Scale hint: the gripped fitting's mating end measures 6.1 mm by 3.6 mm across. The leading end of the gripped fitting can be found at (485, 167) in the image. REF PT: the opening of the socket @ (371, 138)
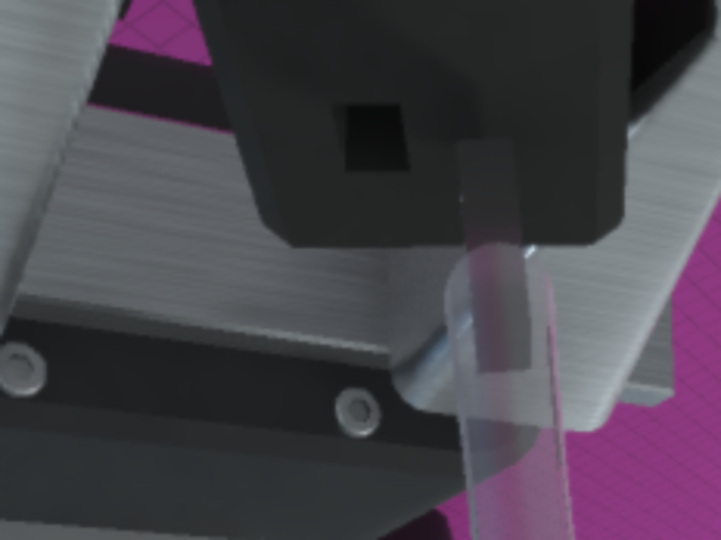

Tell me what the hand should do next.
Tilt the gripped fitting's back end 5° left, pivoting on its tip. Move the gripped fitting 0.75 cm left and 0.10 cm away from the camera. Then slide it straight in.

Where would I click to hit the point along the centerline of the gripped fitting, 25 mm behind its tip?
(520, 518)

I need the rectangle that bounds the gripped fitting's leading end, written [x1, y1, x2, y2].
[455, 135, 513, 198]

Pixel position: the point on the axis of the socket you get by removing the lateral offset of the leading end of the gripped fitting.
(371, 171)

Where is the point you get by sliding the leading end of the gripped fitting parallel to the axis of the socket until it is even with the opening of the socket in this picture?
(485, 135)

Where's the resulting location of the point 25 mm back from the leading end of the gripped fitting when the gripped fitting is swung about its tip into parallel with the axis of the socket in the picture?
(487, 520)
